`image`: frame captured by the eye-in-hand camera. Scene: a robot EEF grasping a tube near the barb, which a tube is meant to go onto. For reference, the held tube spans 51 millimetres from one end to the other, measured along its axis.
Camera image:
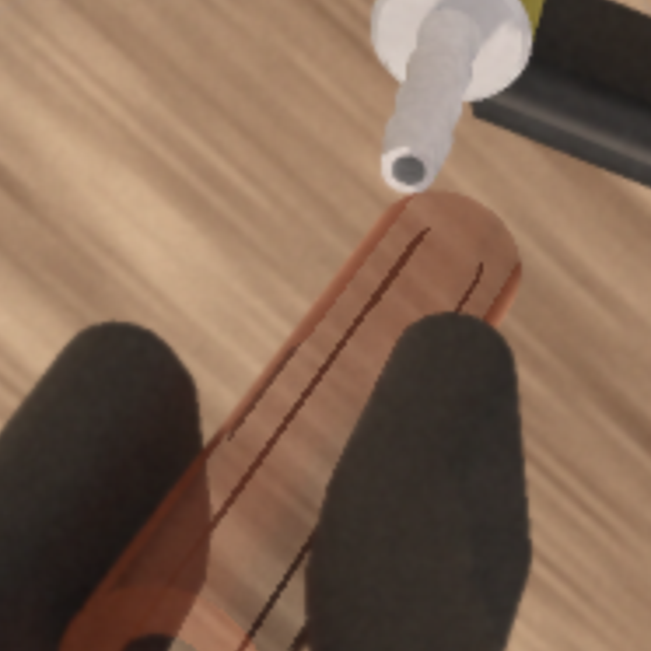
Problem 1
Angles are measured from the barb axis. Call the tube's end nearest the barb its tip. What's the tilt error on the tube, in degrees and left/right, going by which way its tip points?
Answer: 8° right
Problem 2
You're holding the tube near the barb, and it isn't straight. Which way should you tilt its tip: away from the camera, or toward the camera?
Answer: toward
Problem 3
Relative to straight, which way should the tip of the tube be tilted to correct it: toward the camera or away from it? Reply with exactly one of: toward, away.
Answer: toward
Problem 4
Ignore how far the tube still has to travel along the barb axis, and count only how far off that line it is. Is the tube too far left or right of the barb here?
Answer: right
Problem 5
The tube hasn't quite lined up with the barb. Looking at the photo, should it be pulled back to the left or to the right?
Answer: It should be pulled back to the left.
